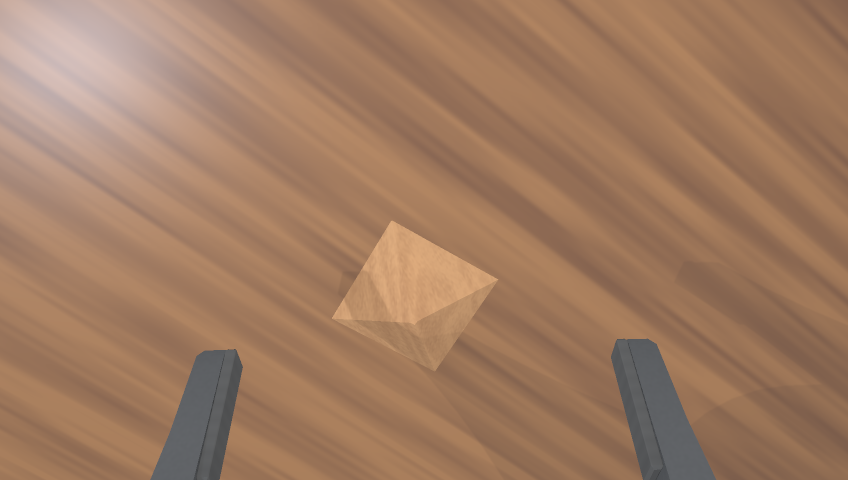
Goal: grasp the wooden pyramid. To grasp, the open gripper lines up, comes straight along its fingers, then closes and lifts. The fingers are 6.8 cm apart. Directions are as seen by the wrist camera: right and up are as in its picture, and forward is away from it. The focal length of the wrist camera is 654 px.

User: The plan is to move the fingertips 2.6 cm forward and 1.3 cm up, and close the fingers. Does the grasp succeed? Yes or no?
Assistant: No
